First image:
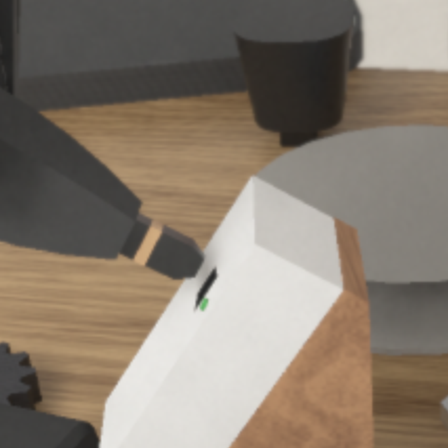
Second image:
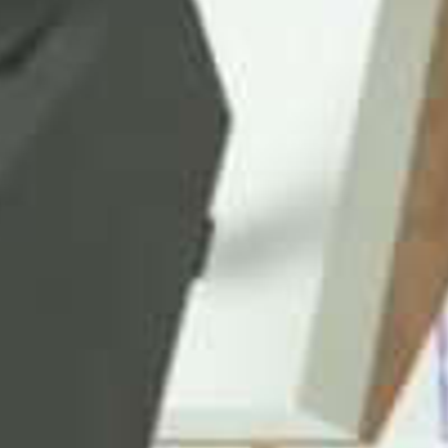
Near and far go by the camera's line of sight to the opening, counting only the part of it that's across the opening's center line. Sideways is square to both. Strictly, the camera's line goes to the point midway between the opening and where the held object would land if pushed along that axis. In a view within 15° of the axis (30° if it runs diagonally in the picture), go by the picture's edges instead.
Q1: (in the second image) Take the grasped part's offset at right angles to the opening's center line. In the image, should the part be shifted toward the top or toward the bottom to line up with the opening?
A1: Toward the top
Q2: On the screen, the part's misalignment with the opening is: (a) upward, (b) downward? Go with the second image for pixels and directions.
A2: (b) downward
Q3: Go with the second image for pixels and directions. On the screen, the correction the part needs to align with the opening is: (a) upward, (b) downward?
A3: (a) upward
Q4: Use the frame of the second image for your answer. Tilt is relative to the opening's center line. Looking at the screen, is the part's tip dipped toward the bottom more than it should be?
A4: Yes
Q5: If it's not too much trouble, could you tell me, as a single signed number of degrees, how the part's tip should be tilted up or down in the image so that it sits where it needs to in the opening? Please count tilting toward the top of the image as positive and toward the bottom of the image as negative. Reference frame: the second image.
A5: +6°
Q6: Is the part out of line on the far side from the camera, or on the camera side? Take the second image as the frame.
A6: On the camera side, 2.4 mm.
